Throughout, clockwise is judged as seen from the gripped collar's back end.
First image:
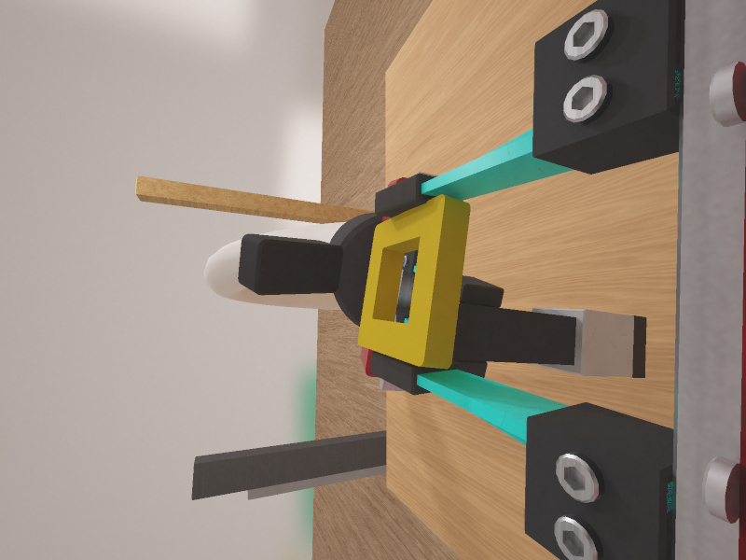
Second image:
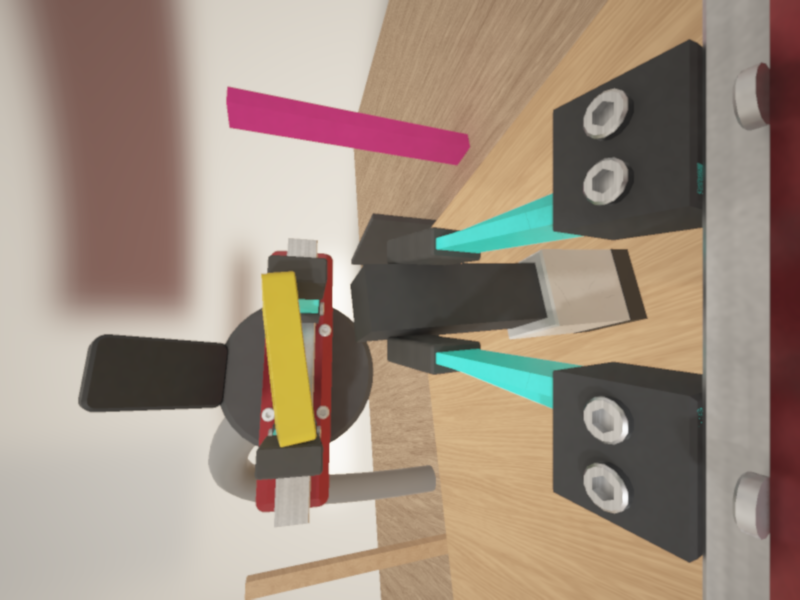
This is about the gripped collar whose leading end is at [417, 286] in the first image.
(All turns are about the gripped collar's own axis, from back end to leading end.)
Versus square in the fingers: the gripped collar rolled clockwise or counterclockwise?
Counterclockwise
